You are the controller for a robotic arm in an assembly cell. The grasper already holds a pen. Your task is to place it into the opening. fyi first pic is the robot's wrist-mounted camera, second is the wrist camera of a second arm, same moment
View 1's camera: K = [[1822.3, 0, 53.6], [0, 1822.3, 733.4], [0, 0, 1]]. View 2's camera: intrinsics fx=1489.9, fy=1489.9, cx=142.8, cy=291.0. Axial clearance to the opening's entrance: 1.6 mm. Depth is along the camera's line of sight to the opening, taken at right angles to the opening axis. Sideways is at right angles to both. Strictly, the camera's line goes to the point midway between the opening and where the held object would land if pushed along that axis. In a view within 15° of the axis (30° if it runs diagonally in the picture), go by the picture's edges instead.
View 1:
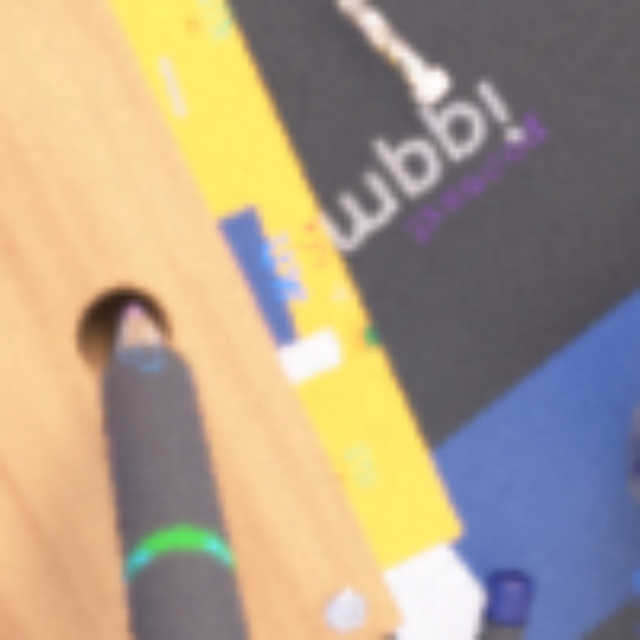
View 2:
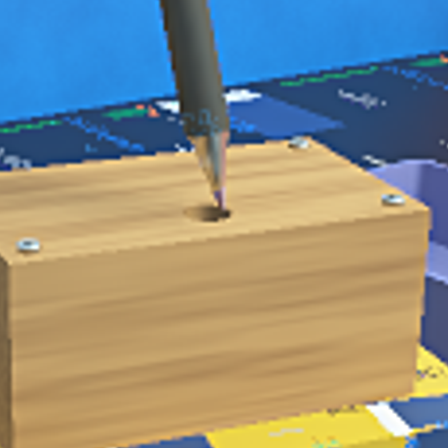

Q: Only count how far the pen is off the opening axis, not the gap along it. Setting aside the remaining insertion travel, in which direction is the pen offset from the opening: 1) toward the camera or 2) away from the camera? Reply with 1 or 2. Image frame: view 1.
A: 1
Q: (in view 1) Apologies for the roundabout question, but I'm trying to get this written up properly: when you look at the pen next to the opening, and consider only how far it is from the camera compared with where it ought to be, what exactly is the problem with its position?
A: It's too close to the camera
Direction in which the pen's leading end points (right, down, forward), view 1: [-0.05, -0.64, 0.77]
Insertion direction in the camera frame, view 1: [-0.10, -0.46, 0.88]
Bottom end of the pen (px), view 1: [133, 310]
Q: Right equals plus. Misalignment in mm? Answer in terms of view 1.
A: 2.0 mm
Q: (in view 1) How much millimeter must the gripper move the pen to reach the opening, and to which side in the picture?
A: 2.0 mm to the left
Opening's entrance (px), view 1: [123, 334]
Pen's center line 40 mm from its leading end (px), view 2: [183, 2]
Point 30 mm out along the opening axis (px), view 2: [211, 61]
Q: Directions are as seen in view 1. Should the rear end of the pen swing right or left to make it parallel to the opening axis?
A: Right
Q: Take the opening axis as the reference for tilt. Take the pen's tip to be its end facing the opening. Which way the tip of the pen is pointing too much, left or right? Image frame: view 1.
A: It points too much to the right.
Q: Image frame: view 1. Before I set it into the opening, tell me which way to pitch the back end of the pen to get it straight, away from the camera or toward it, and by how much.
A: Toward the camera by 9.2°
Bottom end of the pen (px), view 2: [221, 207]
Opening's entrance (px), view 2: [207, 213]
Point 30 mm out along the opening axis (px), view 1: [171, 427]
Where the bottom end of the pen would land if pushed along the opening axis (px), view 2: [221, 215]
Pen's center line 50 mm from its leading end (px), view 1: [184, 605]
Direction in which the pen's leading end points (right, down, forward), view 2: [0.19, 0.93, 0.30]
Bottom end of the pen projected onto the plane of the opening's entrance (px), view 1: [131, 305]
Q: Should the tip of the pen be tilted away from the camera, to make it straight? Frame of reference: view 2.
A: Yes
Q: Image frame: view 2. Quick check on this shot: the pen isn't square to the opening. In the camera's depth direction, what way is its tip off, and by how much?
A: Toward the camera, 3.9°
